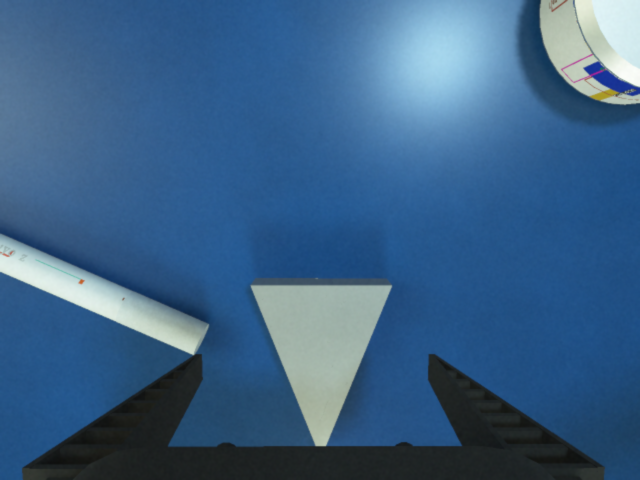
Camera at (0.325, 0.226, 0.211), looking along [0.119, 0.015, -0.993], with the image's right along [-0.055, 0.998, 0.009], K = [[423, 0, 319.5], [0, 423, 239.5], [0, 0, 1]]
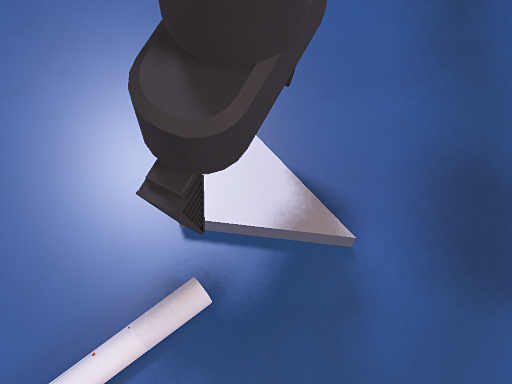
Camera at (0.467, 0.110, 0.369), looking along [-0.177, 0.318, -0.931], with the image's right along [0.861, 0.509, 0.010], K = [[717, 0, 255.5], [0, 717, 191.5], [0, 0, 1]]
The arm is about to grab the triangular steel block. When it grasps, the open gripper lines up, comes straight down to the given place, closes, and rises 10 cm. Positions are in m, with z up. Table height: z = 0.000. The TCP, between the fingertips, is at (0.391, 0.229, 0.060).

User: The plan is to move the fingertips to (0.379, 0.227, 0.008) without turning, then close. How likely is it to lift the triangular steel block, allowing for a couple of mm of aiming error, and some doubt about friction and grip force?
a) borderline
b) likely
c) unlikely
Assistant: a

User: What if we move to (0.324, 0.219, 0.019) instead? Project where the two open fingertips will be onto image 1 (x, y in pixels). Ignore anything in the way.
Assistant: (207, 183) and (394, 184)

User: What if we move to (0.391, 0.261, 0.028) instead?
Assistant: (292, 340) and (480, 340)

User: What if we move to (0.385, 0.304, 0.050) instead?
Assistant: (398, 351) and (609, 351)

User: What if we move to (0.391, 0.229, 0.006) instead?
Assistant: (231, 321) and (399, 321)
